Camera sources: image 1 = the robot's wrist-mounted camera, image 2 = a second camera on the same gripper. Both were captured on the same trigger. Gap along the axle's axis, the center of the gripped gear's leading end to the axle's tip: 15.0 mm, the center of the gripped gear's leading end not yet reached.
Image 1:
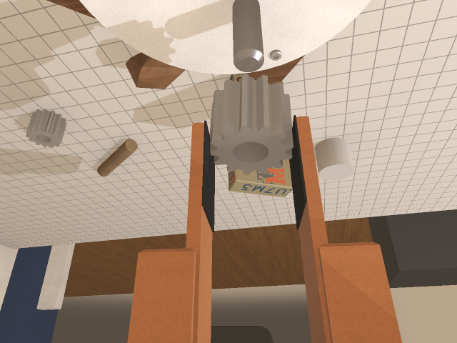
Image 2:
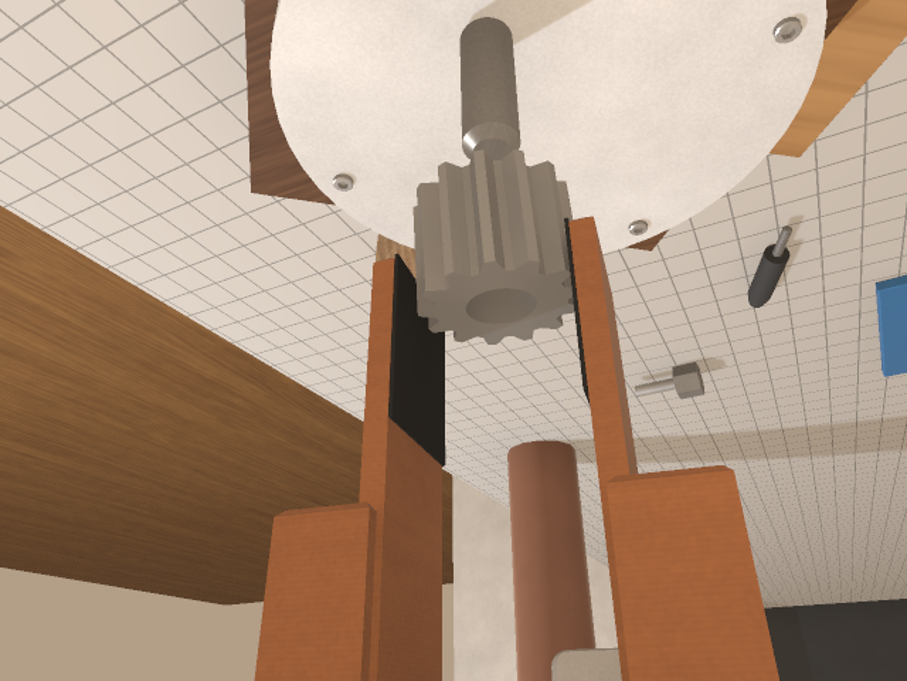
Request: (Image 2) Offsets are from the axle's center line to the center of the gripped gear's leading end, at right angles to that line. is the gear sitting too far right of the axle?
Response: no

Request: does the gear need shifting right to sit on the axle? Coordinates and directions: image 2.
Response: yes

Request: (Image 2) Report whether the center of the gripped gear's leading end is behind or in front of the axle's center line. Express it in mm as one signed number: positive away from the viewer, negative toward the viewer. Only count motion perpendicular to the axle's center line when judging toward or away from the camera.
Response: -3

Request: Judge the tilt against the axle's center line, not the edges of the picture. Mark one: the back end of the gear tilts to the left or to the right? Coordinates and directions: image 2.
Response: right

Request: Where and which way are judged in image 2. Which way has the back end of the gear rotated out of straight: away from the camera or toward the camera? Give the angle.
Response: Away from the camera, 2°
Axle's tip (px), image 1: [249, 64]
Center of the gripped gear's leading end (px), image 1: [250, 103]
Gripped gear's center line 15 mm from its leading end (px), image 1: [250, 137]
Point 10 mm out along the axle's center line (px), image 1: [250, 85]
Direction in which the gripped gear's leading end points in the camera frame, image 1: [0.03, -0.85, 0.52]
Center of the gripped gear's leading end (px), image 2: [490, 203]
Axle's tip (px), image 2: [491, 152]
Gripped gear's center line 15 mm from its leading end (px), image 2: [497, 276]
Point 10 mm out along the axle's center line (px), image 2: [493, 193]
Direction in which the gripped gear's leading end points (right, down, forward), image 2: [-0.06, -0.89, 0.45]
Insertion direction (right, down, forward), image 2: [-0.01, -0.87, 0.48]
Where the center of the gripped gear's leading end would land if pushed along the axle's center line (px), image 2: [487, 140]
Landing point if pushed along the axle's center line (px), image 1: [249, 71]
